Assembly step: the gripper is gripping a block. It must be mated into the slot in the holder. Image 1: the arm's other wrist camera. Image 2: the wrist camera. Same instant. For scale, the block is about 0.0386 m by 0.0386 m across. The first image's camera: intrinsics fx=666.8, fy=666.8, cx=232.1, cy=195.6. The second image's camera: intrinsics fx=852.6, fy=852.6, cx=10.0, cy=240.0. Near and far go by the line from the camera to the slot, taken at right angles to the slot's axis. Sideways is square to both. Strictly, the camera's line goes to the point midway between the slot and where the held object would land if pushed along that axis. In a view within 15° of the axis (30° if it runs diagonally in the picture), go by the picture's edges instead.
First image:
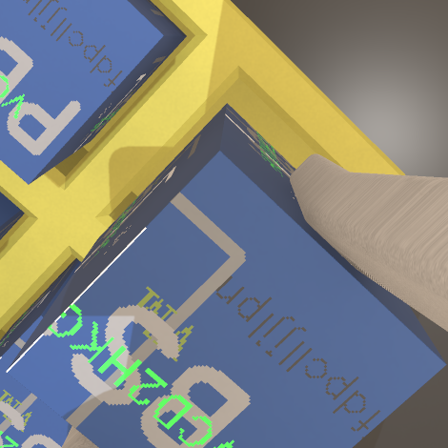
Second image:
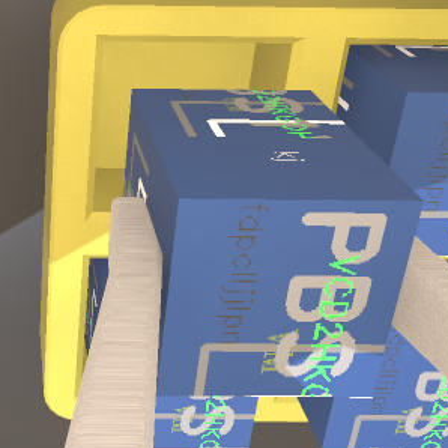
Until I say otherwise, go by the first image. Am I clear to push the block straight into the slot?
Not yet. Shift the block 2.4 mm right. Then guide it straight in.
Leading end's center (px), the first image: (230, 236)
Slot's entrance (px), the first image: (241, 214)
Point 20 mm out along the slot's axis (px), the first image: (241, 240)
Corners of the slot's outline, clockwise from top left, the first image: (238, 78), (376, 212), (243, 339), (107, 217)
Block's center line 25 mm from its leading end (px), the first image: (228, 279)
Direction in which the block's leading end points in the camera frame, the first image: [0.01, -0.23, 0.97]
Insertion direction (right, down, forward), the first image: [0.01, -0.23, 0.97]
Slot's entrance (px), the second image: (189, 134)
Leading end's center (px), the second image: (210, 172)
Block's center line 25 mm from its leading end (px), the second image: (237, 221)
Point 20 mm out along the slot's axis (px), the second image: (206, 167)
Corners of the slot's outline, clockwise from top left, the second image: (104, 43), (295, 45), (266, 217), (93, 215)
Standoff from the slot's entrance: 18.3 mm
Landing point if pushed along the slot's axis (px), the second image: (194, 142)
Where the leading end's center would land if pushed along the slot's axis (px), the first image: (231, 213)
